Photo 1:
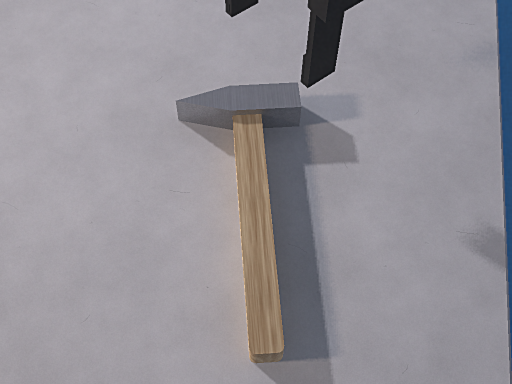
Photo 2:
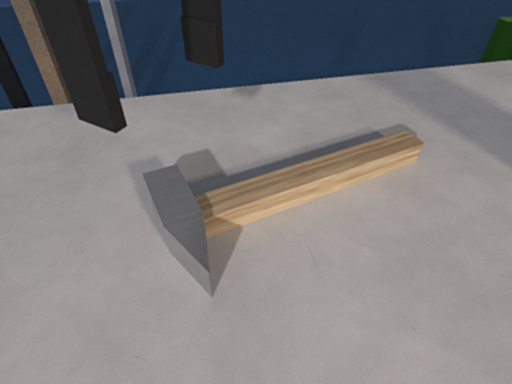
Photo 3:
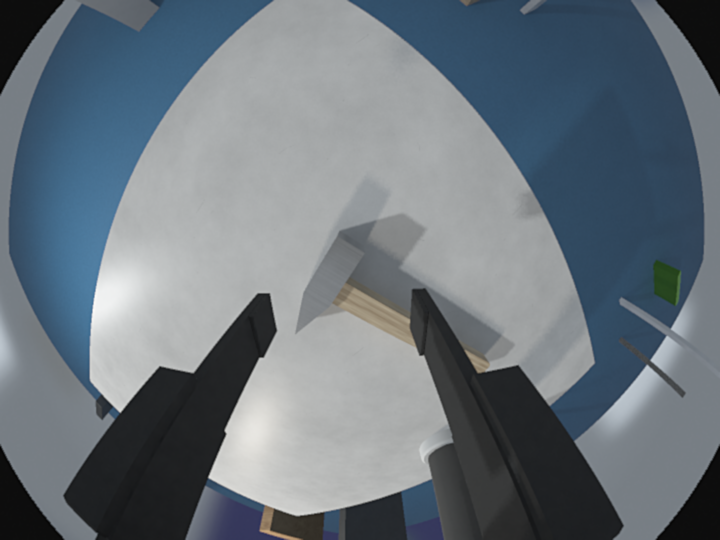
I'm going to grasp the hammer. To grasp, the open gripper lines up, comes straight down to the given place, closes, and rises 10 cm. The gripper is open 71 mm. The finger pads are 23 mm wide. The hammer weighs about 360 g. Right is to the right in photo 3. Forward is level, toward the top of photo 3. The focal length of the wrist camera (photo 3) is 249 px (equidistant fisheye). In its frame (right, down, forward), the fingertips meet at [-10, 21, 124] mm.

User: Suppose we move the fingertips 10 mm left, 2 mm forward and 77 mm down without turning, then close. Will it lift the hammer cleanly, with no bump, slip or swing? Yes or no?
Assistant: Yes
